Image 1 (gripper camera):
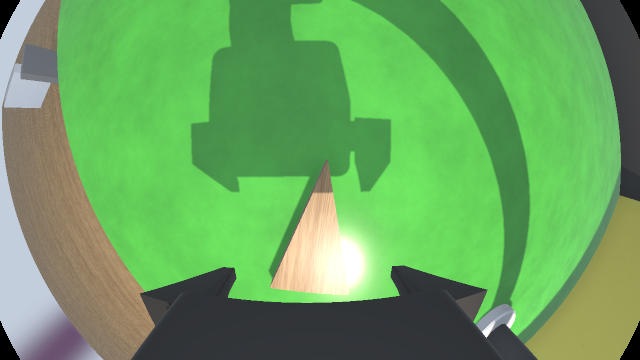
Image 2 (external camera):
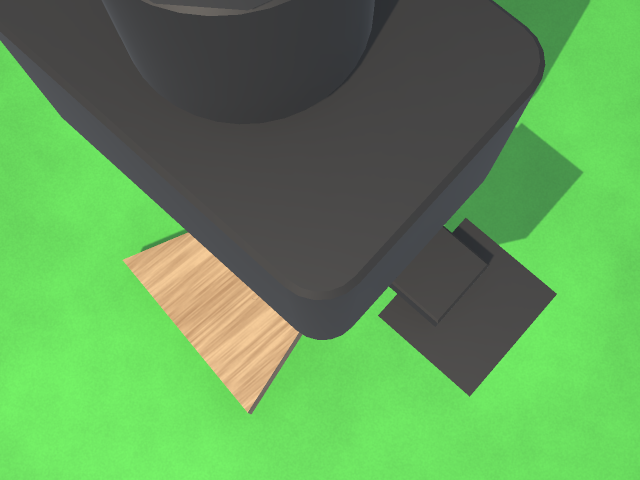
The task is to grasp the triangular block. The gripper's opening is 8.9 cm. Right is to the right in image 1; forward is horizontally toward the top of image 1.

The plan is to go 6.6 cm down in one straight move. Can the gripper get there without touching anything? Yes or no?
No
